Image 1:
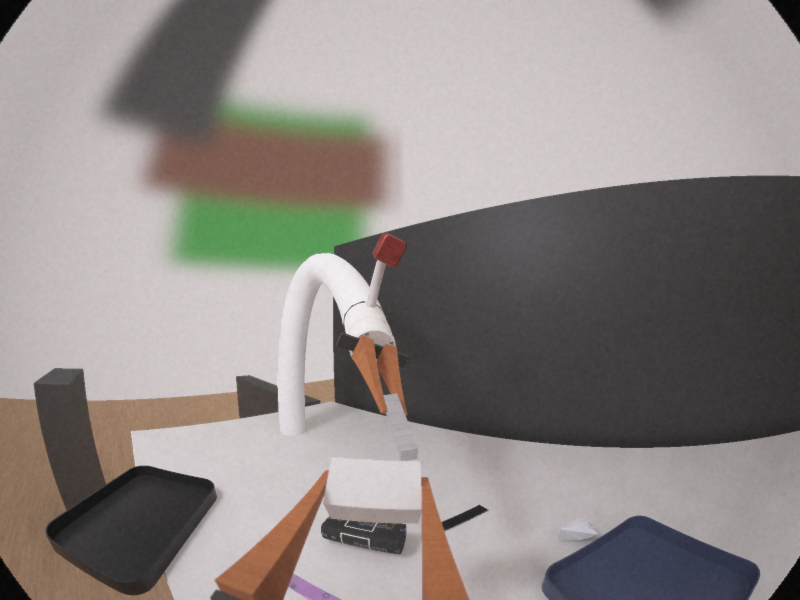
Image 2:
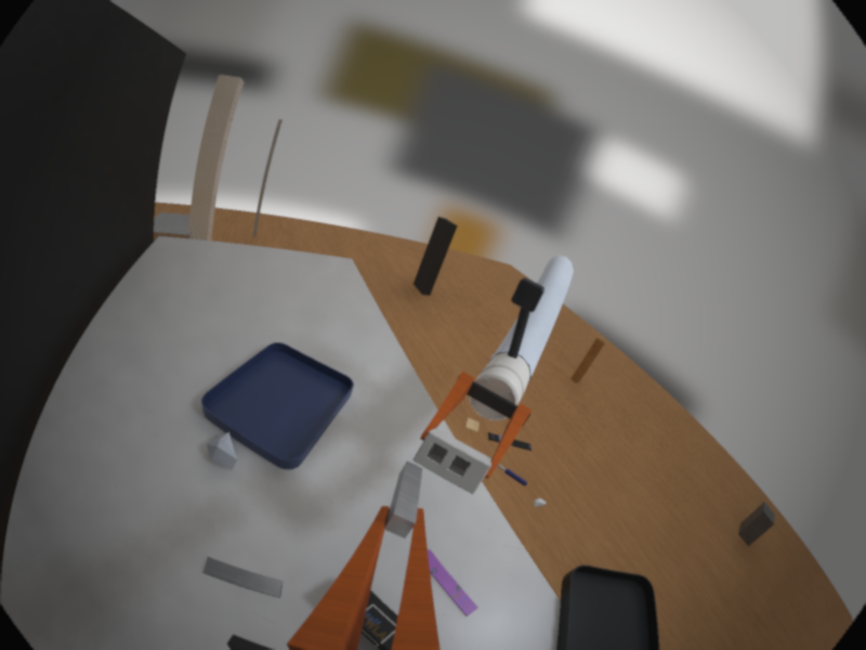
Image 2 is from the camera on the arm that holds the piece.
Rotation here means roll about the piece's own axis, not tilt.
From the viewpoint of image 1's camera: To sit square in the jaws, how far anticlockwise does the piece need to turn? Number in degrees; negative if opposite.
-27
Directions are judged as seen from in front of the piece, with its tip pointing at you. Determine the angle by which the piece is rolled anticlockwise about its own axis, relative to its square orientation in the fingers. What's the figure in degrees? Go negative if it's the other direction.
27
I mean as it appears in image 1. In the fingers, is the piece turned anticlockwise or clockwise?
anticlockwise
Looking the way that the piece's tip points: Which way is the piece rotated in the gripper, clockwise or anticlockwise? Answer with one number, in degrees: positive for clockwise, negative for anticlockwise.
27
